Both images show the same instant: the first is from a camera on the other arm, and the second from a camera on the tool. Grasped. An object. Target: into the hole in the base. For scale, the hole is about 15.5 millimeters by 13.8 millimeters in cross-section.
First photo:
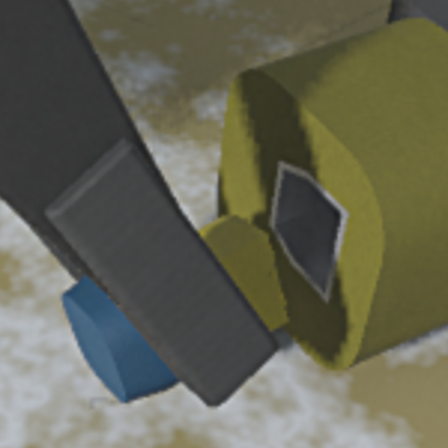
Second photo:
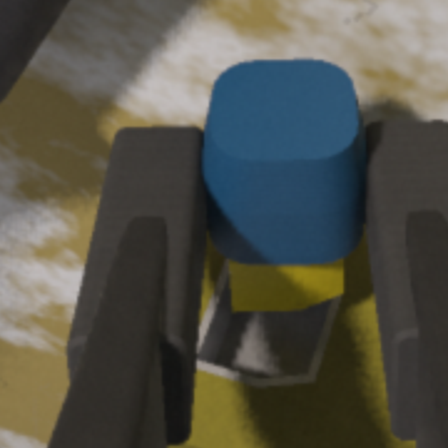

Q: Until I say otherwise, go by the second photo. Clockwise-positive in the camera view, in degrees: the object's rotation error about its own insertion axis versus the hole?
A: -19°

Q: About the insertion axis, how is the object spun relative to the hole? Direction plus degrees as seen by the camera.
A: CCW 19°

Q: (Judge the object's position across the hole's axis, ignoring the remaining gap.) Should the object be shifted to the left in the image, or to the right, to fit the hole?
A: It should be shifted to the left.

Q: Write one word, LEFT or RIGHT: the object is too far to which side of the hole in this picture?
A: RIGHT

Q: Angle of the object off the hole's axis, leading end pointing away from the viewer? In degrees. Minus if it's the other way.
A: -9

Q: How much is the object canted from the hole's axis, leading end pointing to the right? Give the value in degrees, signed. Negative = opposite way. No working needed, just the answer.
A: -2

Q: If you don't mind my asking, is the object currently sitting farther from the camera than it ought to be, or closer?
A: farther

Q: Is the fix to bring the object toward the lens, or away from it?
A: Toward the lens, 4.0 mm.
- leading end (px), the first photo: (254, 261)
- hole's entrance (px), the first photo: (305, 225)
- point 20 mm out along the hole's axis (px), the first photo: (186, 271)
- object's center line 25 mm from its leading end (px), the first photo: (107, 341)
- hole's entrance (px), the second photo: (268, 318)
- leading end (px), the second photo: (287, 259)
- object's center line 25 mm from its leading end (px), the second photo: (283, 121)
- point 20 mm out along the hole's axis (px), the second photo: (259, 240)
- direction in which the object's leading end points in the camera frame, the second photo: [0.02, 0.77, 0.64]
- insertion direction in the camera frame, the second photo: [0.05, 0.66, 0.75]
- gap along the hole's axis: 0.0074 m
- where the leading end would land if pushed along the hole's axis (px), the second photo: (289, 287)
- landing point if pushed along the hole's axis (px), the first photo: (296, 245)

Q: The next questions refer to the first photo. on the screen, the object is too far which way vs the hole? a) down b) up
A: a

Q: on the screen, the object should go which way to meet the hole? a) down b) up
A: b
